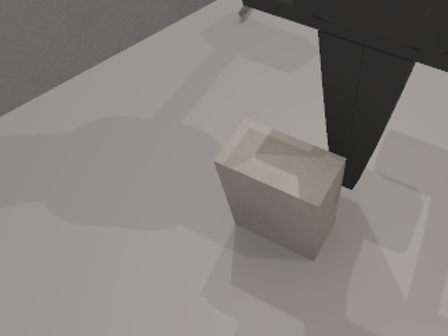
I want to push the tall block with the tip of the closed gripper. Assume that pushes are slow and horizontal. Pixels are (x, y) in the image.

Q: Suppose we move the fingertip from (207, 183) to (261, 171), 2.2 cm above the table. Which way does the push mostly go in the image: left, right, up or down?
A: right

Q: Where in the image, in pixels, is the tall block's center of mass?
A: (282, 195)

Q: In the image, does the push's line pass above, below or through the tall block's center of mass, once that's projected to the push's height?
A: Above it

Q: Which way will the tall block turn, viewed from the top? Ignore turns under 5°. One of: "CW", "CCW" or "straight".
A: CW
